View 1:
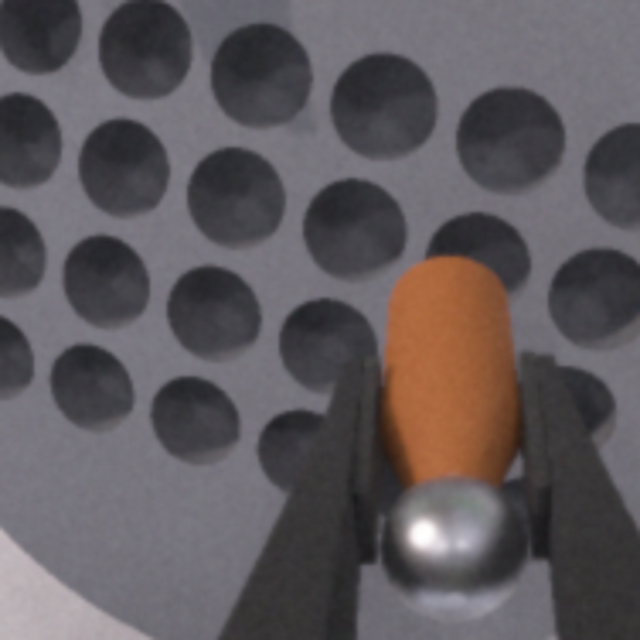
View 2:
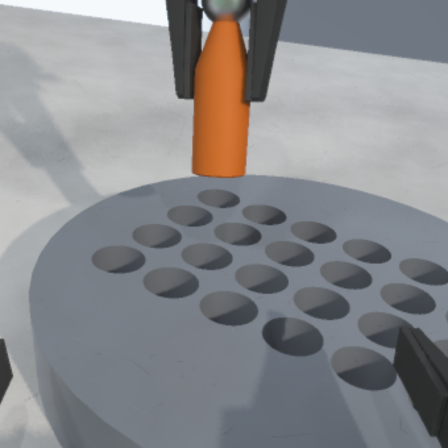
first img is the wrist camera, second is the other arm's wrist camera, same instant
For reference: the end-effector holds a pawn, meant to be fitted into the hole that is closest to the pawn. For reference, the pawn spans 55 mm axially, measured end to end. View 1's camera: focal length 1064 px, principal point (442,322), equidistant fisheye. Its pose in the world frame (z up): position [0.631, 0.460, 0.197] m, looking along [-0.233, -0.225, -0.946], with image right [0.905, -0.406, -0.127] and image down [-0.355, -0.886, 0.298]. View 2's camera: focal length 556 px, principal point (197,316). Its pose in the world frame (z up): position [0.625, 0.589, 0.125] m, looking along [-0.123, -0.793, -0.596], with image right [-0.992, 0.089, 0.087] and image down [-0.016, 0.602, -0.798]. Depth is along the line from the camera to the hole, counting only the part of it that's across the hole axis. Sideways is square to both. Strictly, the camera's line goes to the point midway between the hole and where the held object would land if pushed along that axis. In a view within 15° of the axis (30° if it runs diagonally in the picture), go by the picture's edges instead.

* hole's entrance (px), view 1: (477,265)
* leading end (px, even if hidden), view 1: (448,308)
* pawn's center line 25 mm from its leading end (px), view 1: (451,416)
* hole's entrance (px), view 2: (207,256)
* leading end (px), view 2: (218,174)
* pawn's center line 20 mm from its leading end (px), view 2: (221,103)
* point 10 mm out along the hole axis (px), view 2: (210,229)
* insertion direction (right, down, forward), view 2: [-0.09, 0.80, 0.60]
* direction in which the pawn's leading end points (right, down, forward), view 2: [-0.04, 0.93, 0.37]
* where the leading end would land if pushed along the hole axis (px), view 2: (208,259)
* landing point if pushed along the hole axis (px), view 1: (471,255)

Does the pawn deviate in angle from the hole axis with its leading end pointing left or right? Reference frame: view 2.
right

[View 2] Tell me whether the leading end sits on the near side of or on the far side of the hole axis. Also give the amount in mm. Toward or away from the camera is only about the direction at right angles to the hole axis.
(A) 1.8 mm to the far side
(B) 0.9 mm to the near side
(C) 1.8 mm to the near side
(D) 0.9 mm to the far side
C

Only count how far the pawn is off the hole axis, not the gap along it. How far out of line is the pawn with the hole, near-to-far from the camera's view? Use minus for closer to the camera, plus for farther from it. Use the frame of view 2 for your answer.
-1.8 mm

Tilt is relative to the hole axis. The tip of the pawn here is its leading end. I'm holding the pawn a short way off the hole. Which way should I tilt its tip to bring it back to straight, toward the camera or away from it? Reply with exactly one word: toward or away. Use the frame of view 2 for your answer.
away

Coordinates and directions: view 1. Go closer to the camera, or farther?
Farther.

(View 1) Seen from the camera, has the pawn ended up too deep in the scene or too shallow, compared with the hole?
Too shallow

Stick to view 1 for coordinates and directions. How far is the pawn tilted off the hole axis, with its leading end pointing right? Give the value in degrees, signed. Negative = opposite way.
-11.7

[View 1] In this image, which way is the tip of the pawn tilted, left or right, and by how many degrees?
Left, 11.7 degrees
